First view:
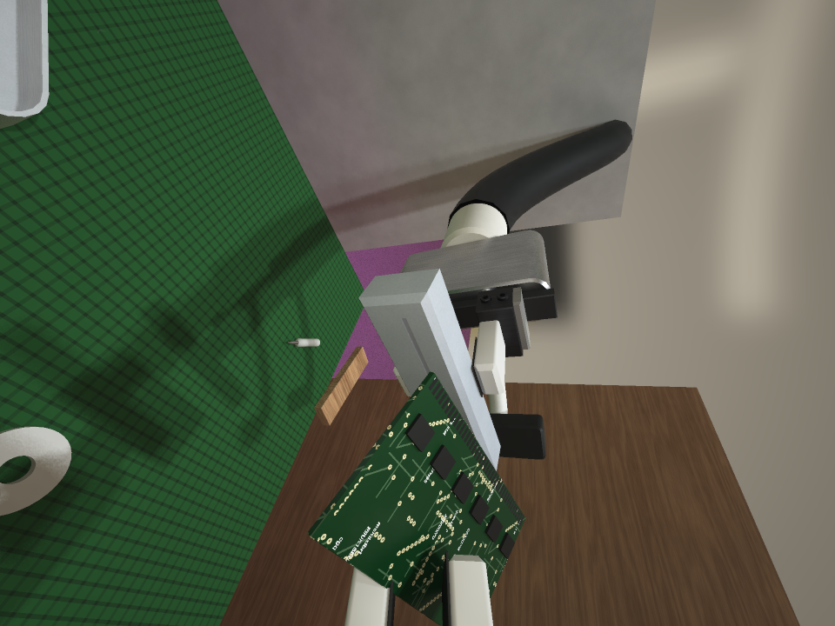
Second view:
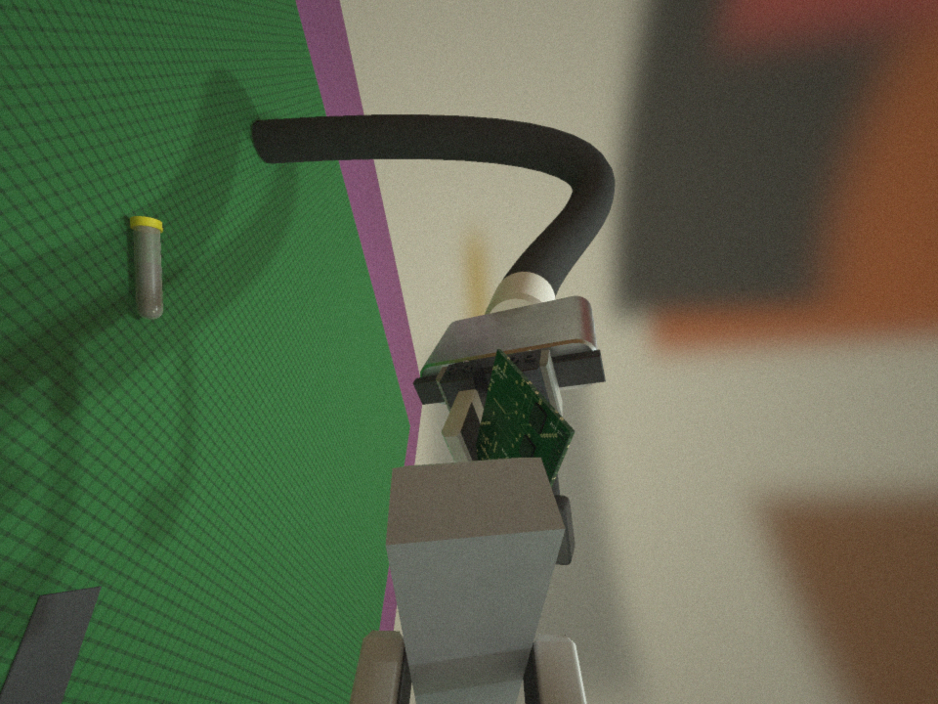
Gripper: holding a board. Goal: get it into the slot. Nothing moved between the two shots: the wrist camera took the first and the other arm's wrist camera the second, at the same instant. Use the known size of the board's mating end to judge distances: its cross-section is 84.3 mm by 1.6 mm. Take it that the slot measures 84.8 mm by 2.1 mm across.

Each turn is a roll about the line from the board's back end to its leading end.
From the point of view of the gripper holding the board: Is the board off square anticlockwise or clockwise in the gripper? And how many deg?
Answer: 33° anticlockwise
